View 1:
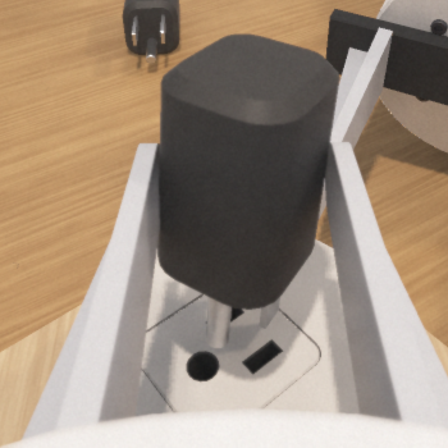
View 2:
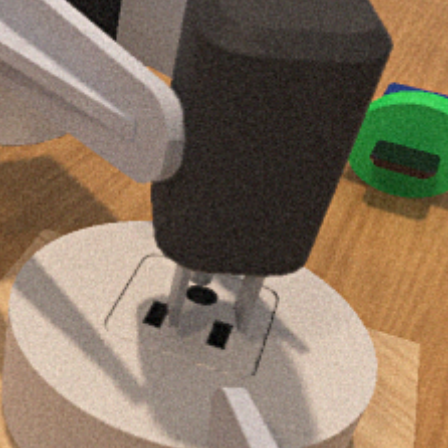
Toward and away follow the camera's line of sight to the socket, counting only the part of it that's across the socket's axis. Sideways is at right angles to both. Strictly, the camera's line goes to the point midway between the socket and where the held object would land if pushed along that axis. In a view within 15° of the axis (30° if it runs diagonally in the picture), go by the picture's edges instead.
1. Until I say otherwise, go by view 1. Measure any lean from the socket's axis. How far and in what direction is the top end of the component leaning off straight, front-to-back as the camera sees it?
5° away from the camera
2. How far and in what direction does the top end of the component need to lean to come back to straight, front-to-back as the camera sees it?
5° toward the camera
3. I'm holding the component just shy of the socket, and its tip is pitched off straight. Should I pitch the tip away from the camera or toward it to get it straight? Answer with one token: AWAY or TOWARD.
AWAY
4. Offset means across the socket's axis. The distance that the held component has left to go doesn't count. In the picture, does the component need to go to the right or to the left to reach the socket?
It needs to go to the left.
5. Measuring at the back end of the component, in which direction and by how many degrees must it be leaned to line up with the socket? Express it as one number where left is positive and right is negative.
+6°
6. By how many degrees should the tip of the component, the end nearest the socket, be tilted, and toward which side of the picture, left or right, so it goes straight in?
6° to the right
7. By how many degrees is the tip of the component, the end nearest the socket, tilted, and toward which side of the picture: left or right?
6° to the left
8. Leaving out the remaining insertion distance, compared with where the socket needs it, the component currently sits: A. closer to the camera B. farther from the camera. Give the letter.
B
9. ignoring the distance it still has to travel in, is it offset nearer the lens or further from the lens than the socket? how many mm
further from the lens, 3 mm
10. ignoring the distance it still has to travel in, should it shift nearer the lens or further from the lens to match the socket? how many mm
nearer the lens, 3 mm
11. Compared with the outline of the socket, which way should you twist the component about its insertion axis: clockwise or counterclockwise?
Twist it clockwise.
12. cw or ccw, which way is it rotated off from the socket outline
ccw
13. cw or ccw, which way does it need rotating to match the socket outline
cw
